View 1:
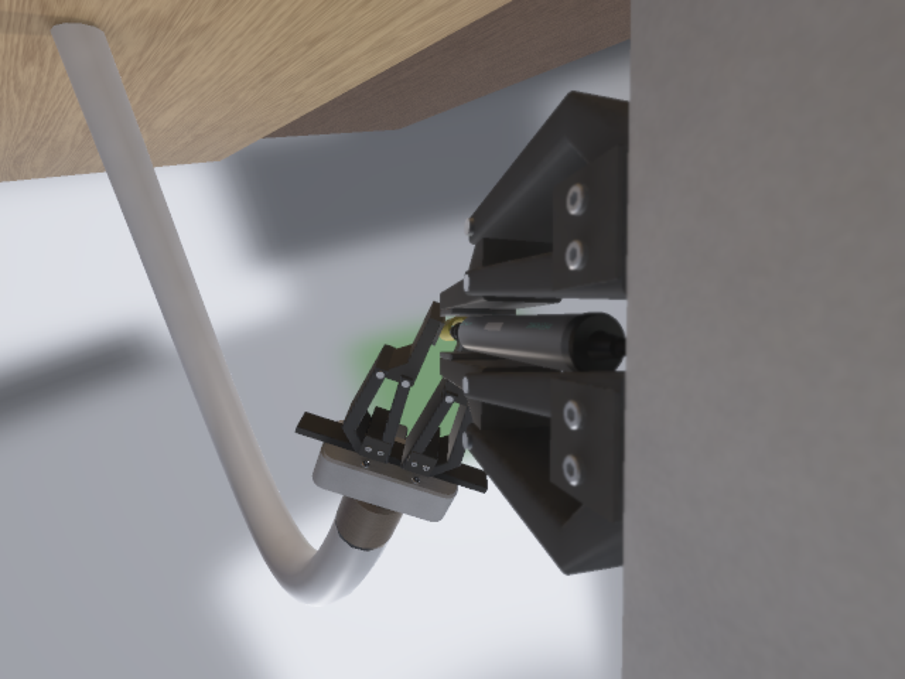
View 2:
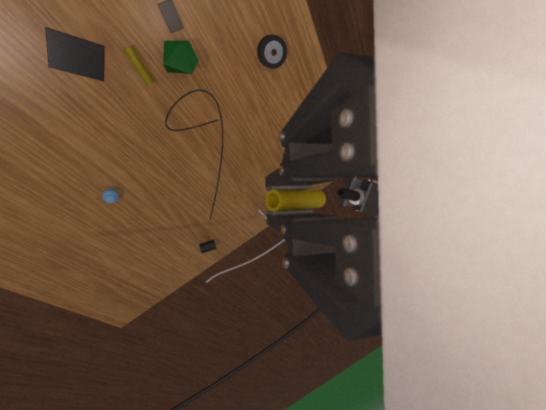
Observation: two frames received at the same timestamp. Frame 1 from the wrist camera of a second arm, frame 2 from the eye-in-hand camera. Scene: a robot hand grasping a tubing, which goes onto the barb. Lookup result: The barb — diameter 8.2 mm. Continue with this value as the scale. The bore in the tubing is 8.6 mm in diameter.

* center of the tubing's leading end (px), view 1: [460, 327]
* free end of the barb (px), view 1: [456, 331]
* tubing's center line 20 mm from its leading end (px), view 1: [454, 329]
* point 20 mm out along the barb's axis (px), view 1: [444, 330]
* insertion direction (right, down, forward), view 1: [0.28, 0.05, -0.96]
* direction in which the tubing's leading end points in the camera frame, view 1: [0.15, -0.01, -0.99]
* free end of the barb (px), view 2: [340, 192]
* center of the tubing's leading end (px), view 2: [318, 198]
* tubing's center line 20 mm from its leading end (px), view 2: [300, 199]
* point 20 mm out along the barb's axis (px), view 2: [325, 188]
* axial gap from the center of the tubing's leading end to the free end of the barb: 22 mm
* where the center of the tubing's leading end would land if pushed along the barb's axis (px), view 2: [335, 202]
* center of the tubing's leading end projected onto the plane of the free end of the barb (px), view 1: [475, 328]

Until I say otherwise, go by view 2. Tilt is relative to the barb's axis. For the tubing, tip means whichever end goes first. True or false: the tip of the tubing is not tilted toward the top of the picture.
False

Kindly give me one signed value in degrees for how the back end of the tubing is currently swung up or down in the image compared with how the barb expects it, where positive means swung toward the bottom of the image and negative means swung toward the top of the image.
+7.7°

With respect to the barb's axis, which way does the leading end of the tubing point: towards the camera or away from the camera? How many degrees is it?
2.4 degrees away

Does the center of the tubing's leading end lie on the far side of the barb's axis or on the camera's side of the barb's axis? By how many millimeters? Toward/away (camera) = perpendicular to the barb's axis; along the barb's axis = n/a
2 mm to the far side

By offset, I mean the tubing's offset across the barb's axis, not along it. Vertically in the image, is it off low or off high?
Low

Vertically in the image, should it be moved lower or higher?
Higher

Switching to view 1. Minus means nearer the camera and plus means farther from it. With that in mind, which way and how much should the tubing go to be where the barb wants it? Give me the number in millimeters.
-8 mm

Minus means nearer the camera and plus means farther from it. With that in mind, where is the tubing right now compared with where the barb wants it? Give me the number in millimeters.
+8 mm

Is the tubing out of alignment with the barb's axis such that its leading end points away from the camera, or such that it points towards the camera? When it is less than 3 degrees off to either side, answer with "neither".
towards

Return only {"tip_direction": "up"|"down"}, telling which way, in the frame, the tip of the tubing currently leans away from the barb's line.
{"tip_direction": "up"}
